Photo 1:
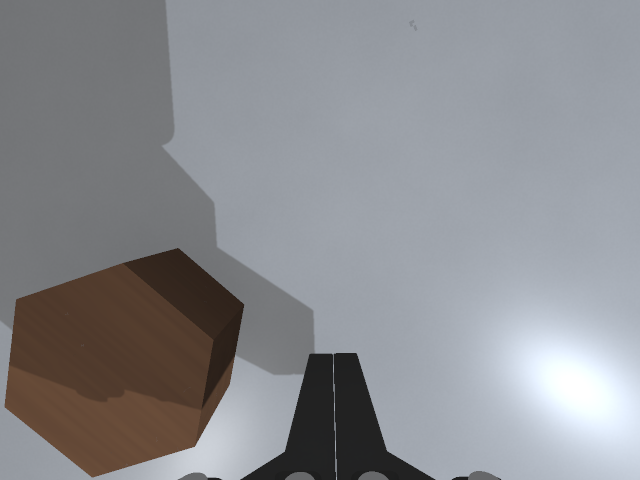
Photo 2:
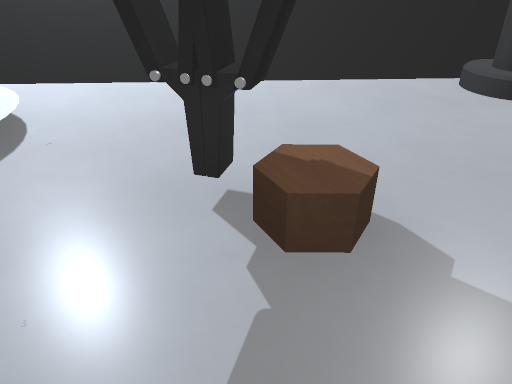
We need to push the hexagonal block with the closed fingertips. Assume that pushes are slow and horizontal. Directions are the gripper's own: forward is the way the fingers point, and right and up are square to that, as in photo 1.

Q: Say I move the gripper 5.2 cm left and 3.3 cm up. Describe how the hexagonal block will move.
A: It slides, and turns counterclockwise by about 40° (seen from above).

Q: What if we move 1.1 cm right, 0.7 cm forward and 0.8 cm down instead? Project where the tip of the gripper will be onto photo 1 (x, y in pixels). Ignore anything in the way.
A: (370, 399)

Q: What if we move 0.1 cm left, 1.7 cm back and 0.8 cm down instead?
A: (330, 458)

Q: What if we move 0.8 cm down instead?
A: (334, 415)

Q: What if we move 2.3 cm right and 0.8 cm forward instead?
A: (409, 374)
